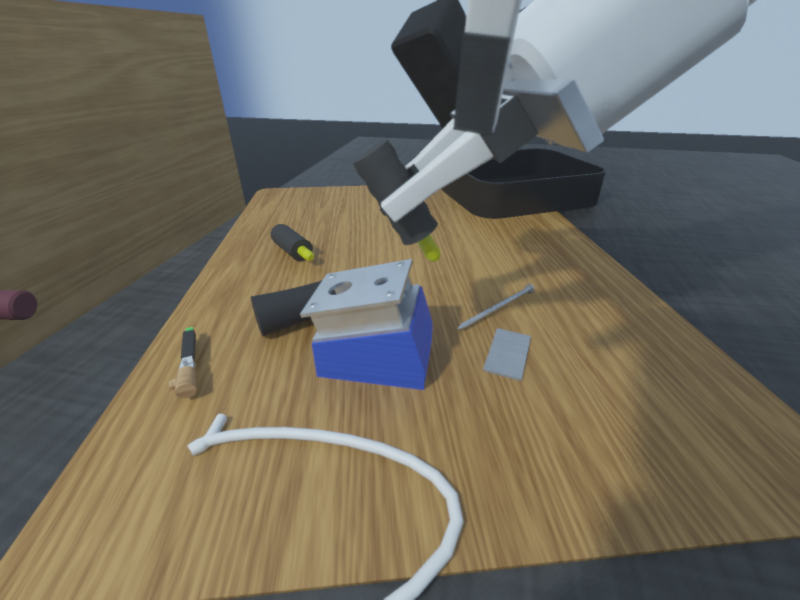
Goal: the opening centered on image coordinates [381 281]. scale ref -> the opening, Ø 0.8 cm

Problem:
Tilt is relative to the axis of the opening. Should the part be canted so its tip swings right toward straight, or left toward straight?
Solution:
Left
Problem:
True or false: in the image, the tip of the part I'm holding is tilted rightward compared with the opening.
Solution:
True
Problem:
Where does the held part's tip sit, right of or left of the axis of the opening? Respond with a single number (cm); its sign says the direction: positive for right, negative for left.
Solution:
3.00
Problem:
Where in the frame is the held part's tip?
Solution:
[435, 258]
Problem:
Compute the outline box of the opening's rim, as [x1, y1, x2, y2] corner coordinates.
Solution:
[373, 277, 388, 285]
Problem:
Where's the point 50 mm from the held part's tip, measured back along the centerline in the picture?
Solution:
[382, 172]
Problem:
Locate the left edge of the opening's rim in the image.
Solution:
[373, 283]
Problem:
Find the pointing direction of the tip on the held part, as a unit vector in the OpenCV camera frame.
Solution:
[0.51, 0.74, 0.43]
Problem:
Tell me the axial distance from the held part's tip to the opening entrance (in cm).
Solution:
0.41 cm
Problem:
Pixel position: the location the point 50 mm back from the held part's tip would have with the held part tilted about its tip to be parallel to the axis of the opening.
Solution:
[410, 159]
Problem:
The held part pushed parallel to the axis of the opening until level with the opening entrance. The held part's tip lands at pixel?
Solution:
[437, 265]
